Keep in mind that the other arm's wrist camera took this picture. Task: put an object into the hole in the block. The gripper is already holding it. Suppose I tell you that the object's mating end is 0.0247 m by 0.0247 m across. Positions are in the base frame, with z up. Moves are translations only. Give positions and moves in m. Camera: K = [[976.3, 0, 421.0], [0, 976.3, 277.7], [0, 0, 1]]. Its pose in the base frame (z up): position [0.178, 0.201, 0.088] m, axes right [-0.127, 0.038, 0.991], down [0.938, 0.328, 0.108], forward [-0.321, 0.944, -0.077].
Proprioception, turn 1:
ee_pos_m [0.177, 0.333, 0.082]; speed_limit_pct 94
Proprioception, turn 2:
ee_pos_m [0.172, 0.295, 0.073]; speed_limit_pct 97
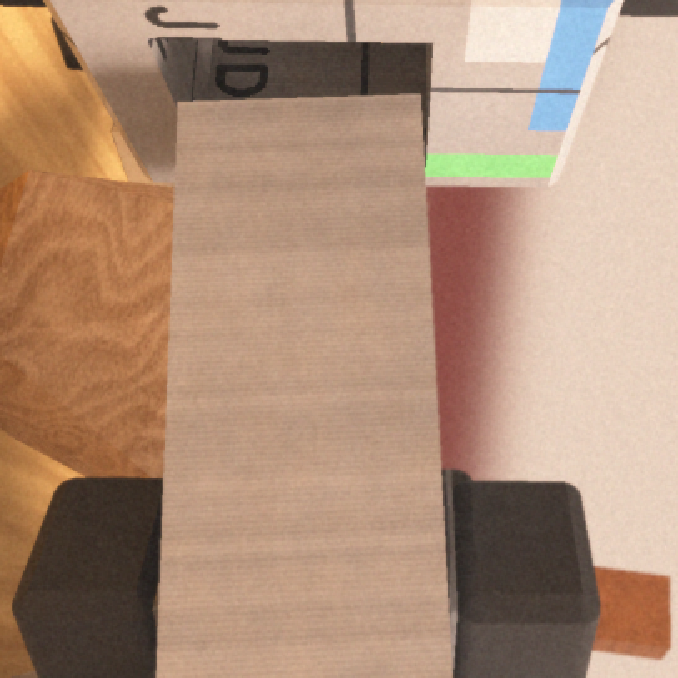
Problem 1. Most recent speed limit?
97%
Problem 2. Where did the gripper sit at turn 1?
[0.177, 0.333, 0.082]
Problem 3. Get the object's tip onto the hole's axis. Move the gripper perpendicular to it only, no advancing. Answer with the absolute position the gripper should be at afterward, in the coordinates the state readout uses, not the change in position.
[0.172, 0.292, 0.073]
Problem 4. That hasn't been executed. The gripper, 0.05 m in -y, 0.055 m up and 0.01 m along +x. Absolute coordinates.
[0.182, 0.245, 0.128]
